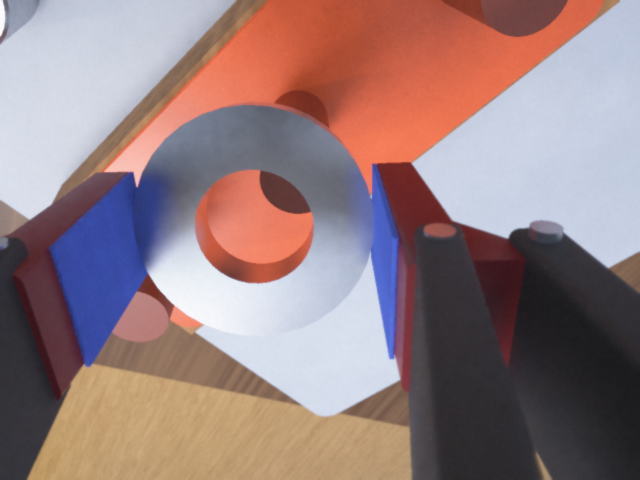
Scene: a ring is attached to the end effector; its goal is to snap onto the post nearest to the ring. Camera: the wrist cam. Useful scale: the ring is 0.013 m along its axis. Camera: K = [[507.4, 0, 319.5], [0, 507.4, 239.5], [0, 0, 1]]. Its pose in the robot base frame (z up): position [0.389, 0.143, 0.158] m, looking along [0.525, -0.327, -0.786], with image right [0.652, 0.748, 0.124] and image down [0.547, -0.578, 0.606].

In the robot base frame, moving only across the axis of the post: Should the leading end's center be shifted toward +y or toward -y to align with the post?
+y
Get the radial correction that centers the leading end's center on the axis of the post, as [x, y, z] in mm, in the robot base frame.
[4.5, 8.4, 0.6]
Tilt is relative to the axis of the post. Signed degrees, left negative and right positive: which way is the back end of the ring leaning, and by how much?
-2°
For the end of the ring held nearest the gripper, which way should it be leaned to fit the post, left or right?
right
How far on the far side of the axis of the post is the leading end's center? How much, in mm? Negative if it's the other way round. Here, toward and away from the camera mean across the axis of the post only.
3.1
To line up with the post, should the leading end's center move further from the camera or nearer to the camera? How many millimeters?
nearer, 3.1 mm
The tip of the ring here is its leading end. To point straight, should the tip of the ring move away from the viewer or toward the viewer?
toward
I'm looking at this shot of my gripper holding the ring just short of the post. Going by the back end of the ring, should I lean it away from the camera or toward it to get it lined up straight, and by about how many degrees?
Away from the camera, 14°
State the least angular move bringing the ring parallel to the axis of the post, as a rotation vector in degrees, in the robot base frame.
[8, 11, 1]
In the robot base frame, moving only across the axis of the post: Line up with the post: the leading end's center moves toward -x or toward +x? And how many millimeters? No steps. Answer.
+x, 4.5 mm
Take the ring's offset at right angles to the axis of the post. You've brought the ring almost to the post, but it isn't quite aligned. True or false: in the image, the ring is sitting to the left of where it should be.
True
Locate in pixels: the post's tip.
(298, 180)
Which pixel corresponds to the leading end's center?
(260, 213)
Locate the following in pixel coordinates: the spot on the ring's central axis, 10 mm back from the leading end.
(255, 224)
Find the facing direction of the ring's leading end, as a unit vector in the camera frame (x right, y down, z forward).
[-0.02, -0.31, 0.95]
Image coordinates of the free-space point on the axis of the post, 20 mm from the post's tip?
(297, 216)
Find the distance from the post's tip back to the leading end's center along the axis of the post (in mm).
14.3 mm
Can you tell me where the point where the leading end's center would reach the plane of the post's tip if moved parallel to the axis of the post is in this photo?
(263, 187)
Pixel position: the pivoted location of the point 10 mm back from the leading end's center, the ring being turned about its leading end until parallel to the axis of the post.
(257, 234)
